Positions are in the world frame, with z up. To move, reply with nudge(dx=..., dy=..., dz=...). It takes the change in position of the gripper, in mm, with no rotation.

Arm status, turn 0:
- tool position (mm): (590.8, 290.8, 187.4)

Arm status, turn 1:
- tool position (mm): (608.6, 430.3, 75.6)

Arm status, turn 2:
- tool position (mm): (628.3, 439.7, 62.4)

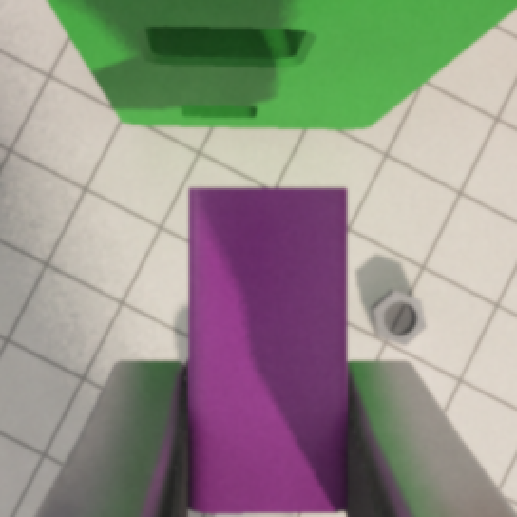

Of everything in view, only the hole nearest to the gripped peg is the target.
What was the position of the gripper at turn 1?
(608.6, 430.3, 75.6)
